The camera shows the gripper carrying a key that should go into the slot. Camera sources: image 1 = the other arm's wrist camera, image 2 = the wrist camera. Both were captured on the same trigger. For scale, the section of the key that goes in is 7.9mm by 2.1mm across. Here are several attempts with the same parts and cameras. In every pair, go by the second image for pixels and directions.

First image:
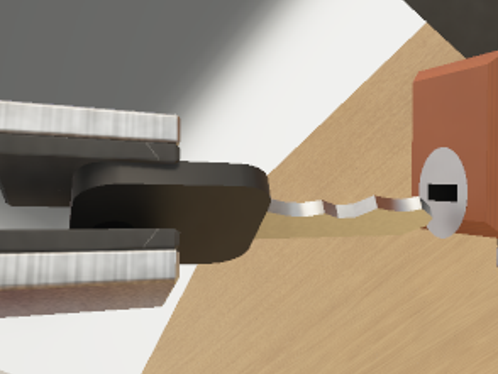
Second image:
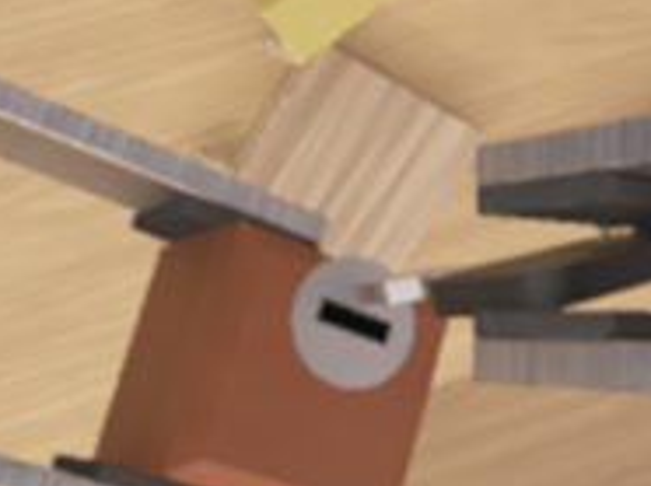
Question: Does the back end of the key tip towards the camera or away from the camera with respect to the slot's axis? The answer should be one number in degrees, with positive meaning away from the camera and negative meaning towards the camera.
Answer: 2
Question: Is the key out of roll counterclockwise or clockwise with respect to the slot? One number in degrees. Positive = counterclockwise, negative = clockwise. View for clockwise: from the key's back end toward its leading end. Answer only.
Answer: 33
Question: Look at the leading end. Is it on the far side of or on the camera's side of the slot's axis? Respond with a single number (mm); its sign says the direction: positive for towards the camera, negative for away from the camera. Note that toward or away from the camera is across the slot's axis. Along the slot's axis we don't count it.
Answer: -1.5
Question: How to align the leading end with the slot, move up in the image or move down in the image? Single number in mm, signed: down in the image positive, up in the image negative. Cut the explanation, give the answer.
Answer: 3.1

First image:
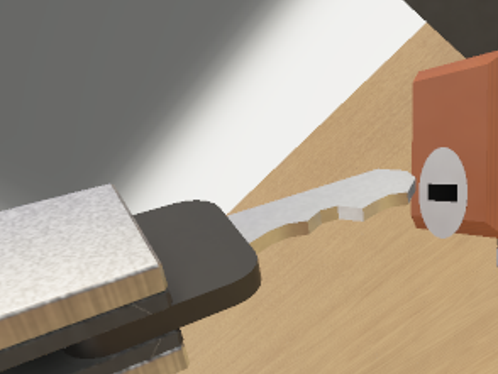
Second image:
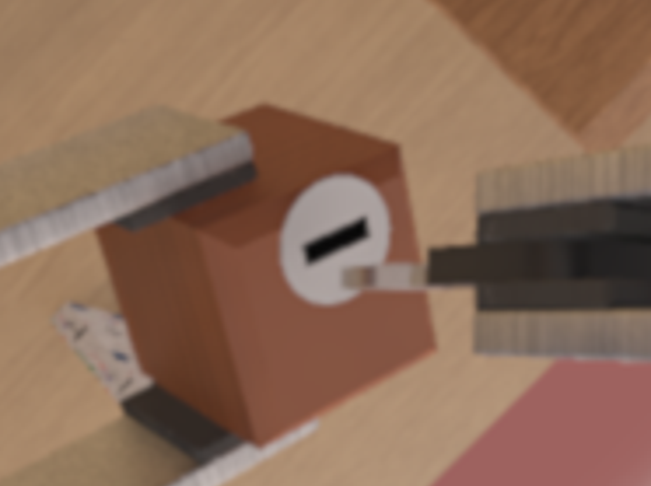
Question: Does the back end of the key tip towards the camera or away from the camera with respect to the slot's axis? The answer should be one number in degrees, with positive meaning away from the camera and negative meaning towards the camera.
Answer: -12
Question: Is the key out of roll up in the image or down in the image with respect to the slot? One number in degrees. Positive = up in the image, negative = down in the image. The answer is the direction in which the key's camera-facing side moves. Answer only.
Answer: 26
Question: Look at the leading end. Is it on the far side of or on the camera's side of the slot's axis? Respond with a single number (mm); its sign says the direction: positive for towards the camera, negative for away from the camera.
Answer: 0.5
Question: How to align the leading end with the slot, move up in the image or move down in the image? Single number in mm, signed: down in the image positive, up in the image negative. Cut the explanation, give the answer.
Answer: -2.8
